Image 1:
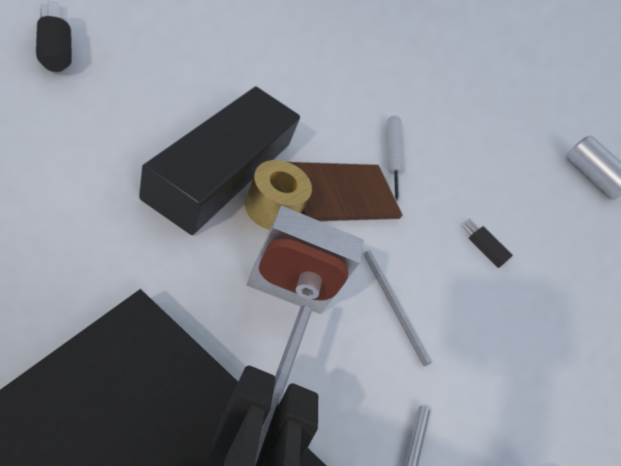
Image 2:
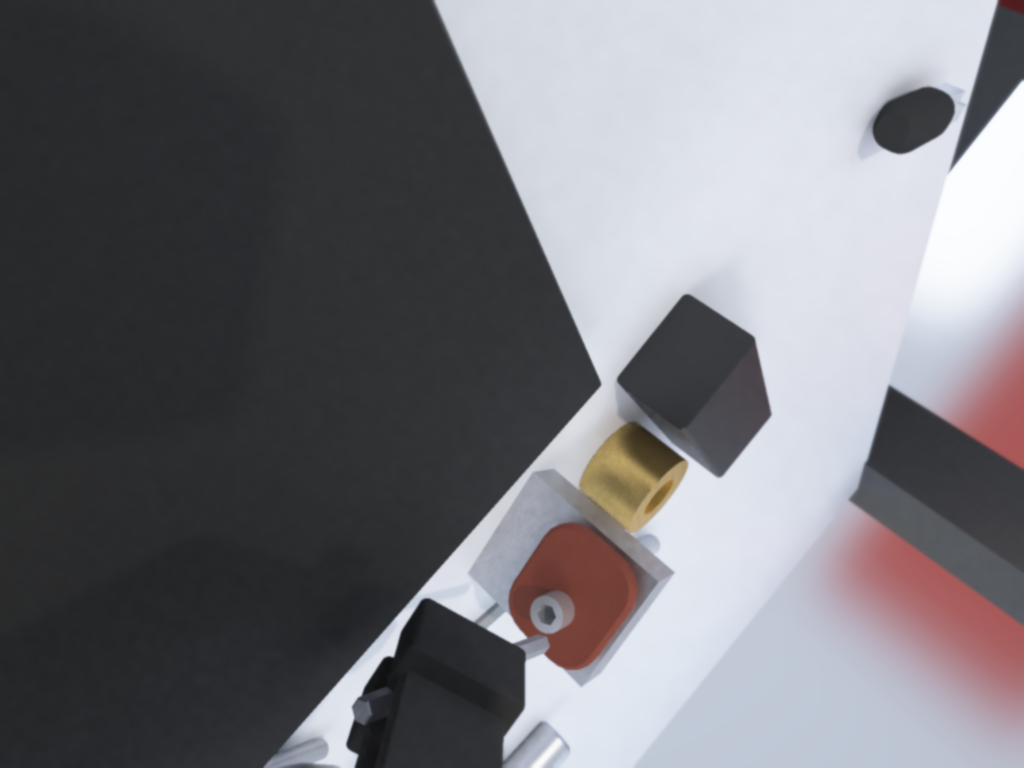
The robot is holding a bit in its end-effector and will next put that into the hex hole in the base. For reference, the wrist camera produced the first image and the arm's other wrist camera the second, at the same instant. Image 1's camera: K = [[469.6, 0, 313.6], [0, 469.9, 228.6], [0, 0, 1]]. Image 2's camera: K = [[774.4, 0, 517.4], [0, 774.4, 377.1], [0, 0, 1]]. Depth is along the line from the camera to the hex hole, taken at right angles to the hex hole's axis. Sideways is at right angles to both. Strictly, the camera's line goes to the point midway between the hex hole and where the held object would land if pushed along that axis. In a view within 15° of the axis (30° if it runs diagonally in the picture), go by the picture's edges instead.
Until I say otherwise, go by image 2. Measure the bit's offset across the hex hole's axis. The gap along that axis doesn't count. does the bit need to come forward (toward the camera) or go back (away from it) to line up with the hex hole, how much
back, 1.9 mm
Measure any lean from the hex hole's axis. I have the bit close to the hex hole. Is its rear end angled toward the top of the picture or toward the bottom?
Top
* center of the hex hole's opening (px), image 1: (307,291)
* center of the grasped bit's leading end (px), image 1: (306,308)
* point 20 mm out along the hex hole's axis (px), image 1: (293,341)
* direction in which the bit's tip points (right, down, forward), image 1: [0.29, -0.72, 0.64]
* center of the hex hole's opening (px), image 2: (546,614)
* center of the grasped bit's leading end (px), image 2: (541,643)
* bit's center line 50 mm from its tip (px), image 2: (388,700)
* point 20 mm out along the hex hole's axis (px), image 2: (499,637)
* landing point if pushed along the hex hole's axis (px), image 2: (563,631)
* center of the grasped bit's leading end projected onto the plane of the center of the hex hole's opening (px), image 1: (312,284)
